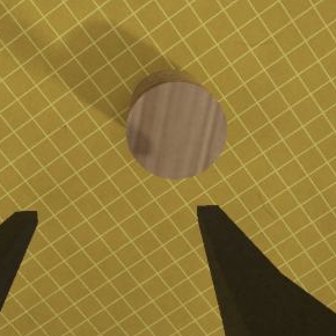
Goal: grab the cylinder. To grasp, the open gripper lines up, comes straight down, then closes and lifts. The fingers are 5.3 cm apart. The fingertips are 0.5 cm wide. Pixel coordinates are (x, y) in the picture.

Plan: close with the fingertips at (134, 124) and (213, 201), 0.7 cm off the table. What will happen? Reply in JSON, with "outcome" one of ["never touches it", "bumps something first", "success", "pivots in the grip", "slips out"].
{"outcome": "bumps something first"}
